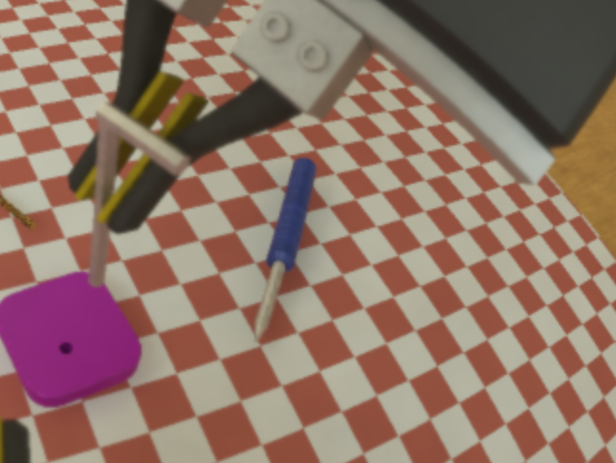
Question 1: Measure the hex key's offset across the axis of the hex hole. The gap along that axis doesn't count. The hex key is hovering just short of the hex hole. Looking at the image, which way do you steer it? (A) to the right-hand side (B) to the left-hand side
B
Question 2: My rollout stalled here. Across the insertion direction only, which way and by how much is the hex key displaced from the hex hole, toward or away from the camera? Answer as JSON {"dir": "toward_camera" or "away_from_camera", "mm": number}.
{"dir": "toward_camera", "mm": 6.1}
